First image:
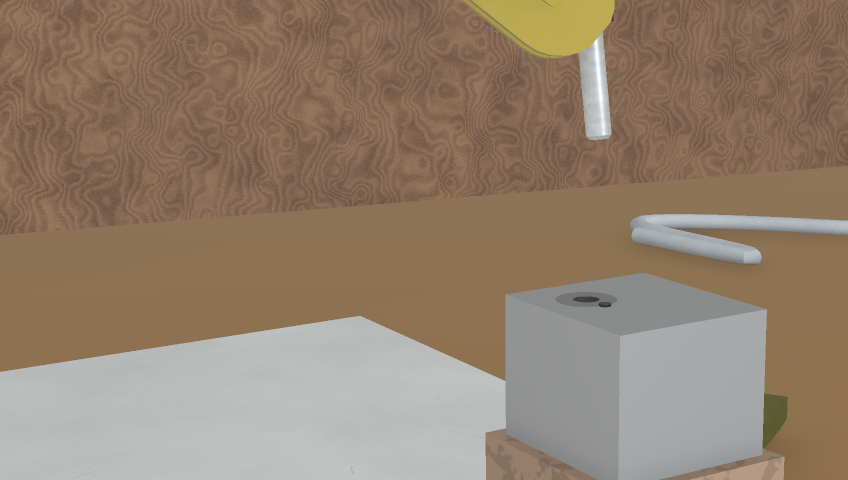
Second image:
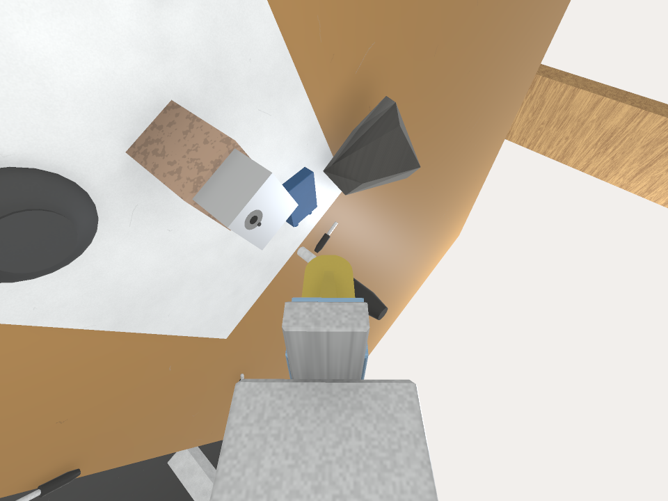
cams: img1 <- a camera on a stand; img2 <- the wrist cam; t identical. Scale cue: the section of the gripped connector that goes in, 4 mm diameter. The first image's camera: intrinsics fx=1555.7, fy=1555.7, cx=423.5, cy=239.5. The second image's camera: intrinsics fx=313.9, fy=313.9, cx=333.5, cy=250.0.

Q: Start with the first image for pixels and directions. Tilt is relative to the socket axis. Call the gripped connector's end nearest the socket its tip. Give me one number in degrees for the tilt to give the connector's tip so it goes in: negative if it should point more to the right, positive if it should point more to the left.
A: +6°

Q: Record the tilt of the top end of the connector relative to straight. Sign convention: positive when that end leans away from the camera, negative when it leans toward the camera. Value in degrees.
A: 6°

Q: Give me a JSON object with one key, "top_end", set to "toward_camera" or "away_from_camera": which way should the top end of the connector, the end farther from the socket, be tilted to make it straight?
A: {"top_end": "toward_camera"}

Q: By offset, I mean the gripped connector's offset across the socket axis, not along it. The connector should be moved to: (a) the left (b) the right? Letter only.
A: a

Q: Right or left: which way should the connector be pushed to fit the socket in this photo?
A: It should be pushed to the left.
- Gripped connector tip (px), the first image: [599, 139]
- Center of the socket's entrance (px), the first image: [586, 299]
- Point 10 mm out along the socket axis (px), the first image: [586, 238]
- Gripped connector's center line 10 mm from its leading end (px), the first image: [593, 75]
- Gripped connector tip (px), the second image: [300, 250]
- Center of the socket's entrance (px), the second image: [253, 219]
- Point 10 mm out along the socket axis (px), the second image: [269, 231]
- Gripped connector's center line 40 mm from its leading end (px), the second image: [377, 309]
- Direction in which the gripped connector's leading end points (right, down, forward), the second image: [-0.71, -0.50, 0.50]
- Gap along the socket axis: 25.8 mm
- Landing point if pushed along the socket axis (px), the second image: [257, 218]
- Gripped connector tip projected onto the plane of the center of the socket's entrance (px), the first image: [597, 299]

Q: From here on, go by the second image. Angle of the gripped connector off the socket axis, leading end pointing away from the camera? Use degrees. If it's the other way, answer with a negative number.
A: 8
